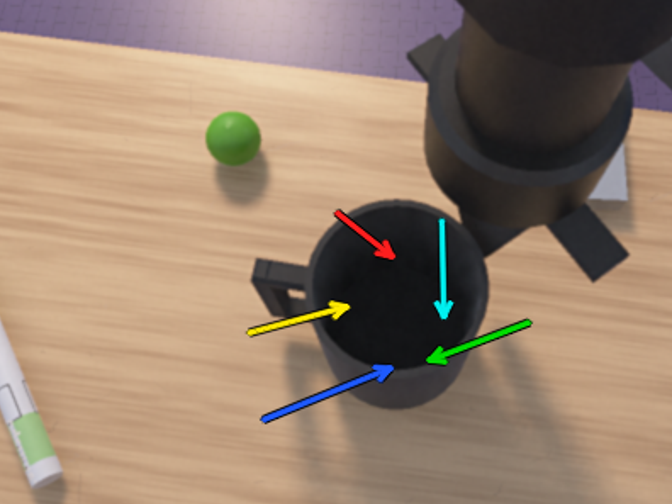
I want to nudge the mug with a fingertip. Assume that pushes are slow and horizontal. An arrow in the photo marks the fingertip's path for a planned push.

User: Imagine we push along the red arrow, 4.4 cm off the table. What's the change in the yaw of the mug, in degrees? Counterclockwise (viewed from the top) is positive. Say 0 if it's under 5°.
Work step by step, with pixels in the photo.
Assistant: The push goes from (337, 213) to (391, 256).
In the photo, it goes mostly right.
The center of mass is at (385, 314).
The push's line passes above the center of mass.
Pushing right, above the center of mass, turns it clockwise.
Answer: -16
